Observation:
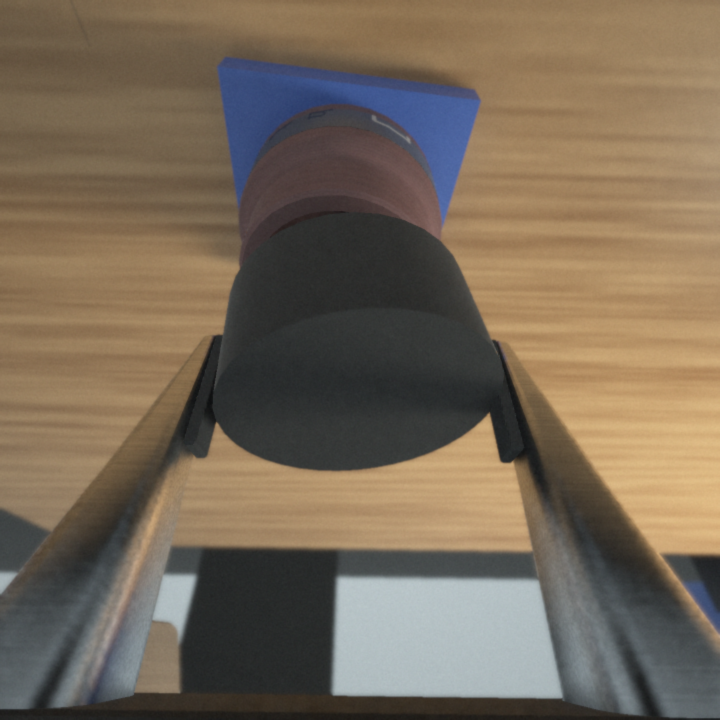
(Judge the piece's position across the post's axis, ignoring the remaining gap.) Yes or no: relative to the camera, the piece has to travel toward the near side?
Yes

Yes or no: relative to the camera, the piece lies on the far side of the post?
Yes

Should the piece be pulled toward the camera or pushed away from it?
pulled

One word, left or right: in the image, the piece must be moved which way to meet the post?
left

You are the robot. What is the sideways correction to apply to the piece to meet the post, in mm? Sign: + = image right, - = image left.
-3.4 mm

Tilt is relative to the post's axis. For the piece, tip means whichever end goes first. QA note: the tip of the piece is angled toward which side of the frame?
Left

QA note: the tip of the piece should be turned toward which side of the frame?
Right

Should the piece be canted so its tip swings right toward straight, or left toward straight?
Right
